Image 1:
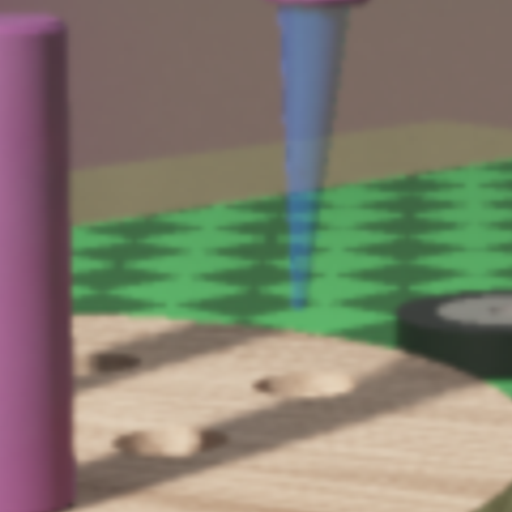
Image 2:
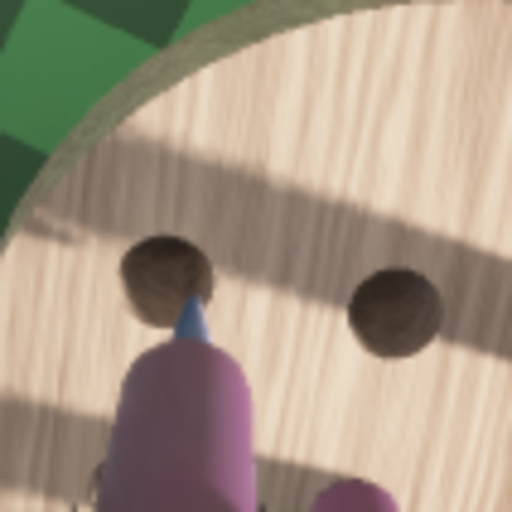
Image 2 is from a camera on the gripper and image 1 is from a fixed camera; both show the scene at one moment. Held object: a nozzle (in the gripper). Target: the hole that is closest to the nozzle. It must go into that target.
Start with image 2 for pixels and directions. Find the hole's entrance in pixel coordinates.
(164, 282)

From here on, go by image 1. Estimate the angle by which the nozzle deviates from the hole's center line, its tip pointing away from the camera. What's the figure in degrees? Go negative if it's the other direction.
-0.5

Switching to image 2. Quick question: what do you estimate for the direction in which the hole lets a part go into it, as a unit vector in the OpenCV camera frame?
[0.00, -0.33, 0.94]

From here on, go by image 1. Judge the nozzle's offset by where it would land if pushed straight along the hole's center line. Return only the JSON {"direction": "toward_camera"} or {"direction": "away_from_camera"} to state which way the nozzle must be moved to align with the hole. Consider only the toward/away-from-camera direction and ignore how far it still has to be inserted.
{"direction": "away_from_camera"}

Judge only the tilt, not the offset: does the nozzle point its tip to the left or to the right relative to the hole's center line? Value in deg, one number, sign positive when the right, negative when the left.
-3.4

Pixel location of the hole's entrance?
(306, 384)

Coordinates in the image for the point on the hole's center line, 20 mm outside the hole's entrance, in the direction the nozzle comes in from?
(304, 246)

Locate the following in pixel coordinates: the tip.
(299, 307)

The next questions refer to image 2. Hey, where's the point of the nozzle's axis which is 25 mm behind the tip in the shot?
(189, 353)

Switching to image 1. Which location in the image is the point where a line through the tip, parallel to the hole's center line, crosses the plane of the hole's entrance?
(300, 391)

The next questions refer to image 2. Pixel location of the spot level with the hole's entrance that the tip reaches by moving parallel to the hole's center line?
(193, 277)

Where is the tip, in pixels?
(194, 302)

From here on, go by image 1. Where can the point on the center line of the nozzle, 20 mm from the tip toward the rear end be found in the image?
(306, 166)

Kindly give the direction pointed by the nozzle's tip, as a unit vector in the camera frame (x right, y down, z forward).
[-0.06, 0.99, 0.08]

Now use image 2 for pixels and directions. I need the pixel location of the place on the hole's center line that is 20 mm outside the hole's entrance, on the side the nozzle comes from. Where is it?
(163, 325)

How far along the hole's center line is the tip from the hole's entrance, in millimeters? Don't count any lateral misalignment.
12.1 mm

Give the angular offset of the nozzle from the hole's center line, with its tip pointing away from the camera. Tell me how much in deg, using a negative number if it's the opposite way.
3.0

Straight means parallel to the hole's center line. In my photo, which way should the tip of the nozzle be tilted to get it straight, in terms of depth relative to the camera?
Toward the camera
